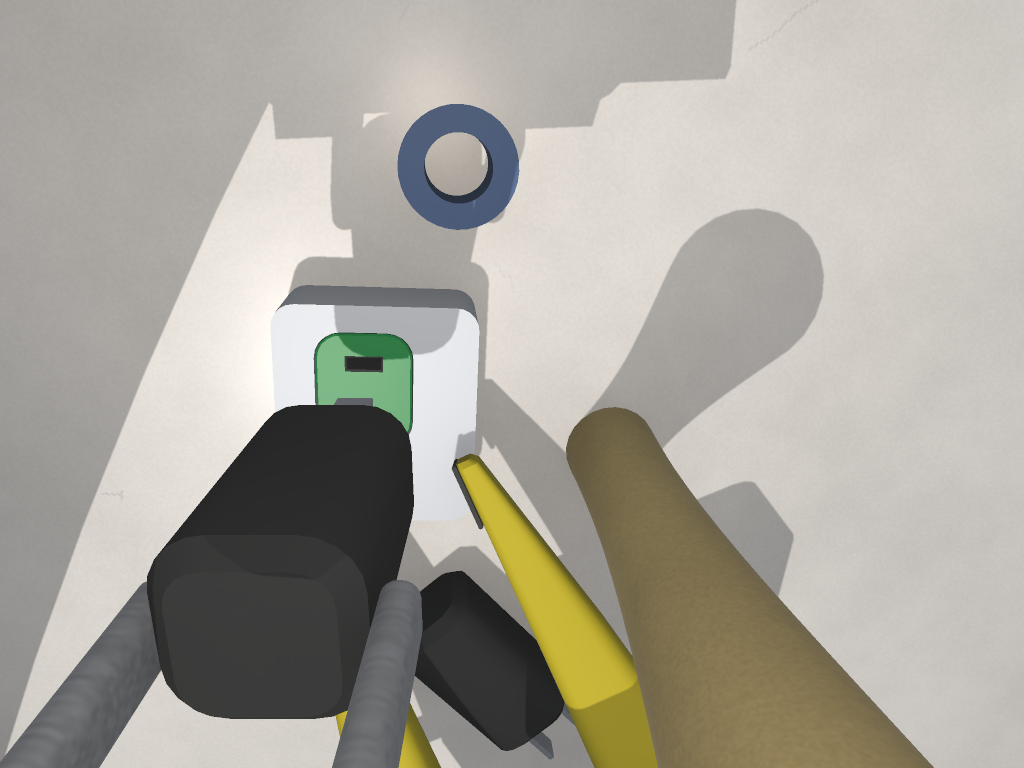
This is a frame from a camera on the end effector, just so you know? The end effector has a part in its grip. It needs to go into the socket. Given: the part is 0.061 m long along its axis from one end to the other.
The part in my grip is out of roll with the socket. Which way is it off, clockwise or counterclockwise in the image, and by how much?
Counterclockwise, by 3°.
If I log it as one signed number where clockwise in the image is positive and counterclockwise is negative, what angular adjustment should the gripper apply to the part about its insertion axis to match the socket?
3°
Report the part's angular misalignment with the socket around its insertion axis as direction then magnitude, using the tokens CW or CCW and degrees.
CCW 3
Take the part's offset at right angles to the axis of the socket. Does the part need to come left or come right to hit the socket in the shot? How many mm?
Left, 0.8 mm
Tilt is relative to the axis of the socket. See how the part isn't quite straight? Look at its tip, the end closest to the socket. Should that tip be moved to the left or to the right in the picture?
Left
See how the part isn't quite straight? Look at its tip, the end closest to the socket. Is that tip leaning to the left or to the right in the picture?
Right
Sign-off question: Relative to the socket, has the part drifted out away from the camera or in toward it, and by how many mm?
In toward the camera, 3.8 mm
